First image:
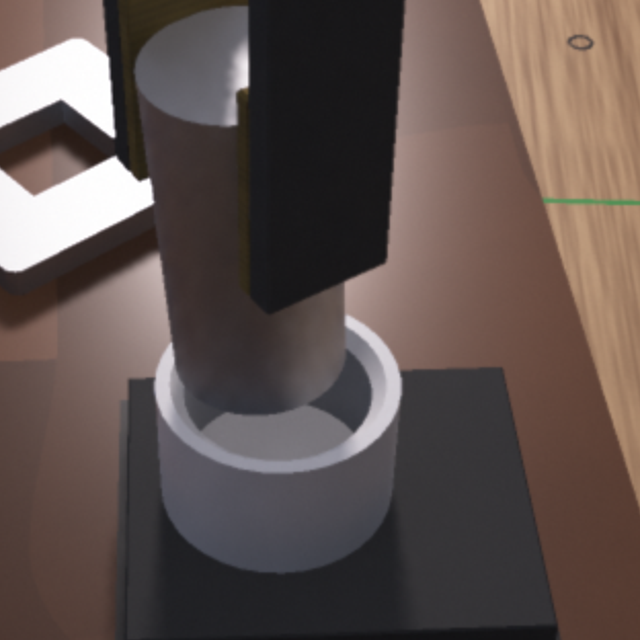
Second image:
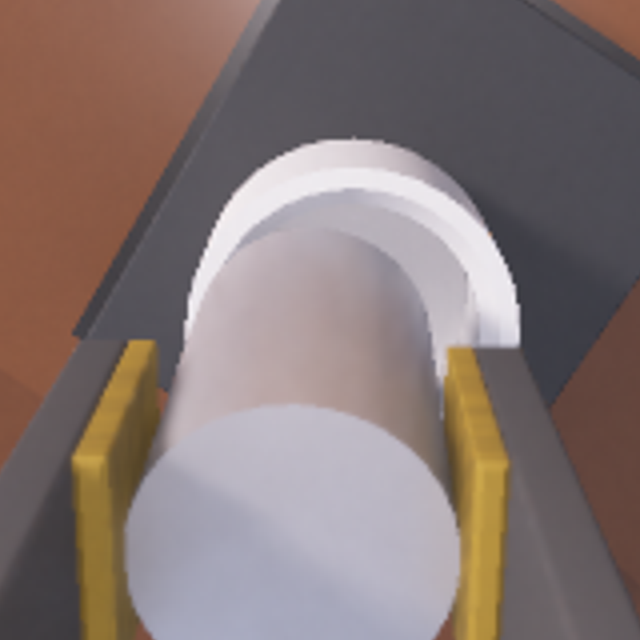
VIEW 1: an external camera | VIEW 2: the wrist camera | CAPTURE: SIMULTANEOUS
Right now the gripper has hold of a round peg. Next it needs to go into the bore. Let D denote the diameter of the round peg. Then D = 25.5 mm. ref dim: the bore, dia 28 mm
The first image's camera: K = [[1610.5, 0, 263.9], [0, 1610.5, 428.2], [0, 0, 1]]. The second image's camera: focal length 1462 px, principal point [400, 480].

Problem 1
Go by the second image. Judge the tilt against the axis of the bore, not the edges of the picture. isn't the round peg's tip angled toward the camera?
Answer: yes
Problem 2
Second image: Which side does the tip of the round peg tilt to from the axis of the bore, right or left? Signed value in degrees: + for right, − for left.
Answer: 1
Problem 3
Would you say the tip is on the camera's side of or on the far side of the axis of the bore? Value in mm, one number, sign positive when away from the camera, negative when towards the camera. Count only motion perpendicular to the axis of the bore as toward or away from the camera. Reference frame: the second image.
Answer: 0.3
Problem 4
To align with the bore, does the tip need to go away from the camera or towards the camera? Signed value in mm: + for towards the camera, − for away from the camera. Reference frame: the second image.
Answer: 0.3
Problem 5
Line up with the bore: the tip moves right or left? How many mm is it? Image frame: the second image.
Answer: 4.4 mm right
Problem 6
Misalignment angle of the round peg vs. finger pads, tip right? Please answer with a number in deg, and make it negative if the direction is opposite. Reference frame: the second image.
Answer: 1
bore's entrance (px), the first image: [278, 381]
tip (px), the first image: [259, 352]
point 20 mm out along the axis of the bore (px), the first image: [279, 279]
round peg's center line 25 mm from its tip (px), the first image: [249, 222]
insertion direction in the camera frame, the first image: [0.00, 0.69, 0.72]
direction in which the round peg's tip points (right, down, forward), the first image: [0.06, 0.67, 0.74]
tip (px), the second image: [312, 344]
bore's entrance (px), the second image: [353, 335]
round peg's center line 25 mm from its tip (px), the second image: [304, 432]
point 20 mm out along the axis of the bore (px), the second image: [356, 389]
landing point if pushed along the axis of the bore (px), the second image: [313, 337]
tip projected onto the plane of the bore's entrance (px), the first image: [259, 365]
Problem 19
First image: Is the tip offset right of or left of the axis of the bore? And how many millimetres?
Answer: 2.7 mm left
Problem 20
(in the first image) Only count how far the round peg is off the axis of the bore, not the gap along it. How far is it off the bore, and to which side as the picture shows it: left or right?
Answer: 2.7 mm to the left
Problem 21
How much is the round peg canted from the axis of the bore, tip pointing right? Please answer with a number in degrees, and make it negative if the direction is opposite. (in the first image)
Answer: 3
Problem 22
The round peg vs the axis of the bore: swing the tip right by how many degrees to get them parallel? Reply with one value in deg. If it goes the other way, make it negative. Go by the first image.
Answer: -3
